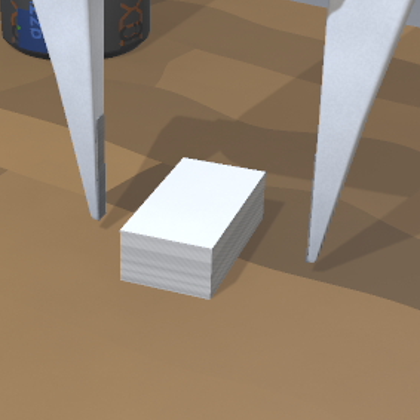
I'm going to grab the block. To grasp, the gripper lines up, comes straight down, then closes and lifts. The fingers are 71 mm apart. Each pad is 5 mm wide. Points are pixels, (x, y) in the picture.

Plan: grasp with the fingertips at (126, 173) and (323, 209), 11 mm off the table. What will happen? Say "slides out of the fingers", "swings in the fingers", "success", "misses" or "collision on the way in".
success
